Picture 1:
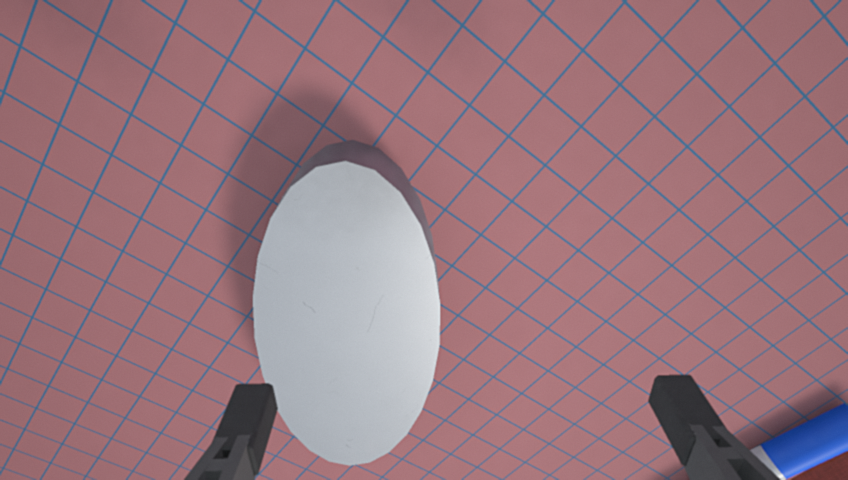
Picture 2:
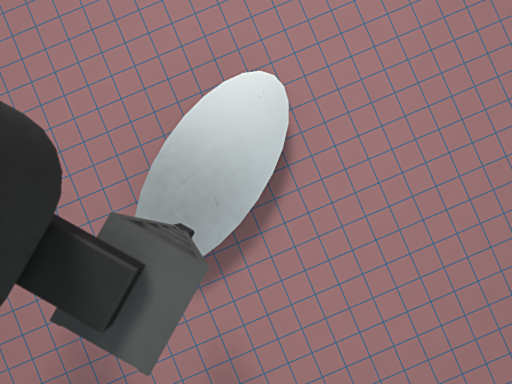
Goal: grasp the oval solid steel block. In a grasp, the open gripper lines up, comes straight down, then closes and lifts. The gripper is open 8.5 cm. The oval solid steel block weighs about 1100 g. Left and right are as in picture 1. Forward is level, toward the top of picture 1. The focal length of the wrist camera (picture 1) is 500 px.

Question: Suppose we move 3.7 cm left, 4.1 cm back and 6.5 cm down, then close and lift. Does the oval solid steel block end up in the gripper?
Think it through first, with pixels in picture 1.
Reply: Open fingertips: (235, 344) and (459, 339)
Their height above the table: 1.1 cm
Way in: clear.
The fingers overlap it by 0.9 cm from their tips.
Width at the pads: 6.5 cm
Once gripped, the pads press on it about 5° from head-on.
Weight: about 1100 g
Center of mass: (350, 323), 0.8 cm horizontally from the middle of where it's gripped
The pads can hold that.
Answer: Yes

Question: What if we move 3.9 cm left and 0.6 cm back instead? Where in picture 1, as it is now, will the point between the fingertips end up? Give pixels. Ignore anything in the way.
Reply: (296, 413)
